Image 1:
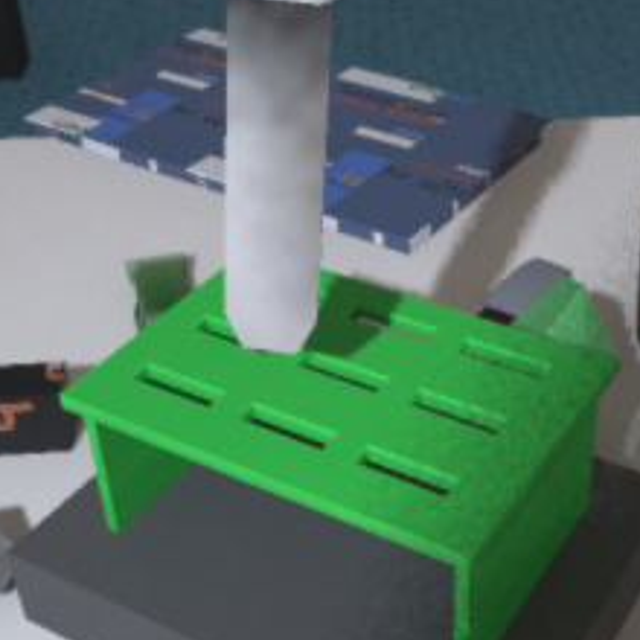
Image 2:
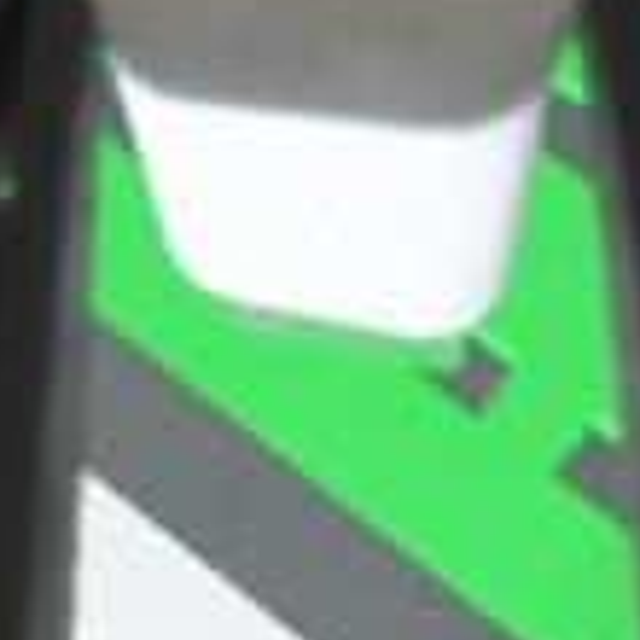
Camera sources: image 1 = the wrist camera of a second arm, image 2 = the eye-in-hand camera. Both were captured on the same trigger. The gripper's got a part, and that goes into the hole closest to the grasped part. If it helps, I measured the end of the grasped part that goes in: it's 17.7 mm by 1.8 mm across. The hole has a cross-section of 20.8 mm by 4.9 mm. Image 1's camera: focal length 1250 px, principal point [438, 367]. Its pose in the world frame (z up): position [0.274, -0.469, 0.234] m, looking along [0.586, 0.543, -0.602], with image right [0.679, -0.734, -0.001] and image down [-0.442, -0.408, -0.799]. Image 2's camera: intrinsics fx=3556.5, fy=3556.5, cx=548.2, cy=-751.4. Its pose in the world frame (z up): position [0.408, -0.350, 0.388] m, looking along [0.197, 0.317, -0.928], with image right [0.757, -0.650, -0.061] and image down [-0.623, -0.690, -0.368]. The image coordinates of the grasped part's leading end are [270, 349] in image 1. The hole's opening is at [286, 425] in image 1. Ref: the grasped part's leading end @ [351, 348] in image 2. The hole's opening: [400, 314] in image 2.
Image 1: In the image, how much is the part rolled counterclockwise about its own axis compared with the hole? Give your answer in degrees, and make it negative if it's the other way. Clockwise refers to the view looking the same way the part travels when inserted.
24
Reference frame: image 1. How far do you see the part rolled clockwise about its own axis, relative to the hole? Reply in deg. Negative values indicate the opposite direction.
-24
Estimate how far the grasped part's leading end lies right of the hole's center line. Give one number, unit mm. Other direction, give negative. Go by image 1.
-1.8
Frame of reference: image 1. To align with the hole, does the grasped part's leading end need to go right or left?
right
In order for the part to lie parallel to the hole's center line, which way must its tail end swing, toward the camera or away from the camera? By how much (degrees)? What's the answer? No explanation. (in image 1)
toward, 2°
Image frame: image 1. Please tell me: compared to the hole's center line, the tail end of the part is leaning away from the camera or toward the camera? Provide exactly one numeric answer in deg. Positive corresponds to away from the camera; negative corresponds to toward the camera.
2
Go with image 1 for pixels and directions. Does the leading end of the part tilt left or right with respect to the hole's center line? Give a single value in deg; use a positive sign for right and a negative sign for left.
-6
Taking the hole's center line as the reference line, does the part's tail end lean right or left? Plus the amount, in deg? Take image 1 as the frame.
right, 6°
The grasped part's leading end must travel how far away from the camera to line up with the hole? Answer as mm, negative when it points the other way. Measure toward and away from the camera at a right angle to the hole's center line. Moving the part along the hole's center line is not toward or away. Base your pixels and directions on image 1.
4.6
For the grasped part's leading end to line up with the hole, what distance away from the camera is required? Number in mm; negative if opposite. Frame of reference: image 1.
4.6
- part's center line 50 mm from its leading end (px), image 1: [277, 109]
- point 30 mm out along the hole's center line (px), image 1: [275, 307]
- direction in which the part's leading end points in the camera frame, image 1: [-0.10, 0.83, 0.55]
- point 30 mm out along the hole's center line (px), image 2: [362, 280]
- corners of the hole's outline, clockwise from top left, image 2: [322, 219], [512, 362], [479, 410], [288, 266]
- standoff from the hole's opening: 23.3 mm
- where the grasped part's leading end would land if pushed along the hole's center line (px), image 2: [381, 370]
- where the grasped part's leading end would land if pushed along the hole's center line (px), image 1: [279, 439]
